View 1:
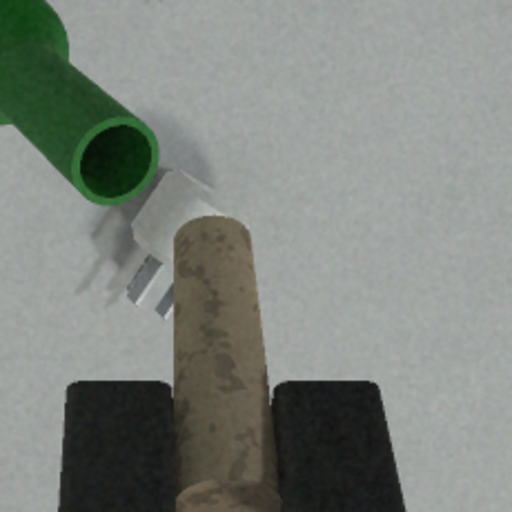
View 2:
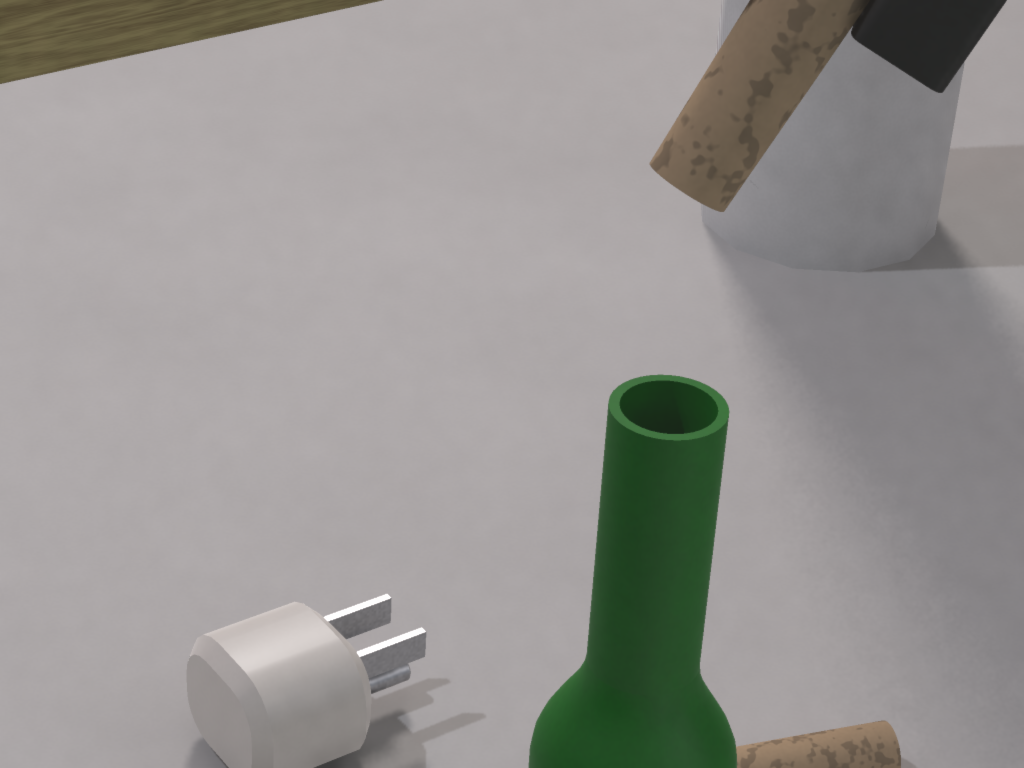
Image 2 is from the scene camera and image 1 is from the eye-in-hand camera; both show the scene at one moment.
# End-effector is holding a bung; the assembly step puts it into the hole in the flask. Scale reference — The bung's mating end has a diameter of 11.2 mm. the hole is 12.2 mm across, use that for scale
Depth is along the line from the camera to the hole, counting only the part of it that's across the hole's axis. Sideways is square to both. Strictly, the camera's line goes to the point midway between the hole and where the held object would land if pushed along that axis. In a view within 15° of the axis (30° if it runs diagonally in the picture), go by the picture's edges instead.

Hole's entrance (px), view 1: [116, 161]
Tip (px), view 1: [212, 241]
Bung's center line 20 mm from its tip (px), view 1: [219, 366]
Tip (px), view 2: [686, 187]
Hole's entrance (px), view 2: [668, 406]
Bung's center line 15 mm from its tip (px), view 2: [758, 78]
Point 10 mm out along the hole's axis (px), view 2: [675, 337]
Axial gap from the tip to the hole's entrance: 30.8 mm
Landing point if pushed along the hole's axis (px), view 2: [664, 409]
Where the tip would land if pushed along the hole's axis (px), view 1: [118, 156]

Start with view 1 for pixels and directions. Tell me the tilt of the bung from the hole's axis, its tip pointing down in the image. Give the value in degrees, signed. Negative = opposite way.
-32

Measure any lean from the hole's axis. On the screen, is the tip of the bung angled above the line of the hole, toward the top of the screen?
Yes
